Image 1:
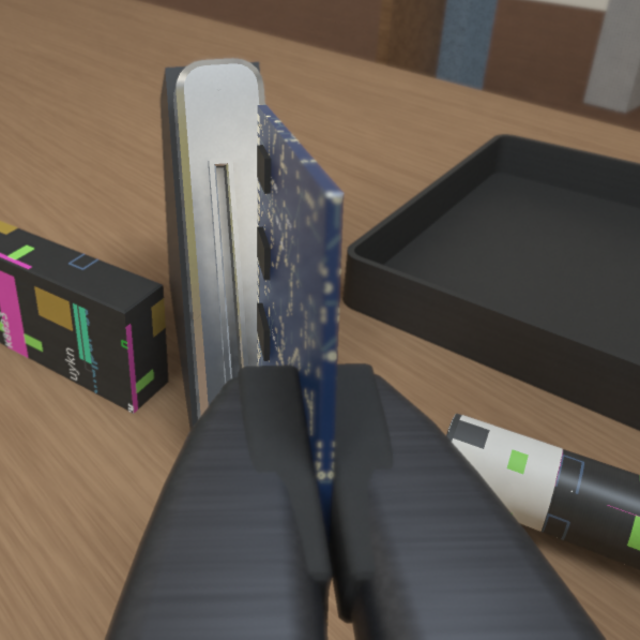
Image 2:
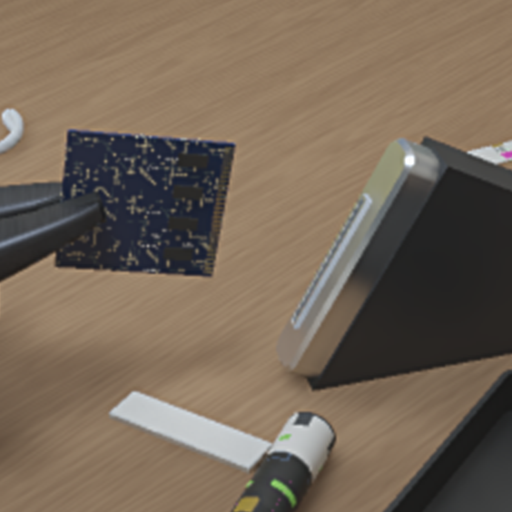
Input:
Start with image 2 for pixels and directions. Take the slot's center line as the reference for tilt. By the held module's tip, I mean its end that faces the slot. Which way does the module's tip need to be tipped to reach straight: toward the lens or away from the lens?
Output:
Away from the lens, by 12°.
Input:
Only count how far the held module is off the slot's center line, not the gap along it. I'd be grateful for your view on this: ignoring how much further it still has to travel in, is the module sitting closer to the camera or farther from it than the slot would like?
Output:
closer
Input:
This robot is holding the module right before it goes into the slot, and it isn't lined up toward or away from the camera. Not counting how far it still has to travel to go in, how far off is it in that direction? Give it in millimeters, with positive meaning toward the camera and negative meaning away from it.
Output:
+1.9 mm
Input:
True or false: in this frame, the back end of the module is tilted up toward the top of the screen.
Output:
False
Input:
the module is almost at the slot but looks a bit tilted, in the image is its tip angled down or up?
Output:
its tip is angled up.
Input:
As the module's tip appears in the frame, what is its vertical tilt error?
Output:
Tip tilted up
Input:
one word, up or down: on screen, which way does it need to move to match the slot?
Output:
down
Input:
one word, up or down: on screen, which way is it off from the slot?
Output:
up
